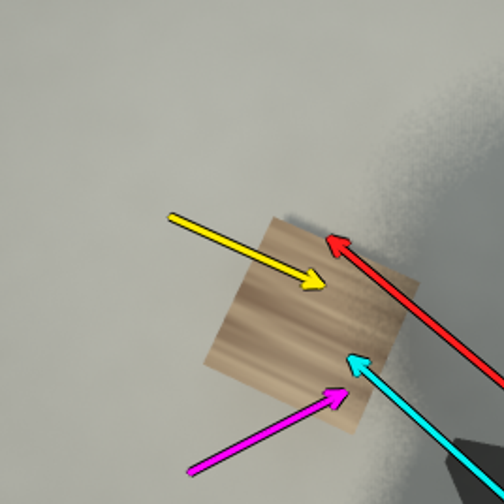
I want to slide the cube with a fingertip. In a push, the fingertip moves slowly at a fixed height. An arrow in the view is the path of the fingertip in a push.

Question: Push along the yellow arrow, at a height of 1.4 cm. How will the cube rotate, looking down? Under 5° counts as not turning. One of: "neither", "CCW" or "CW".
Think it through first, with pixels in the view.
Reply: The push goes from (171, 217) to (320, 285).
In the view, it goes mostly right.
The center of mass is at (315, 325).
The push's line passes above the center of mass.
Pushing right, above the center of mass, turns it clockwise.
Answer: CW
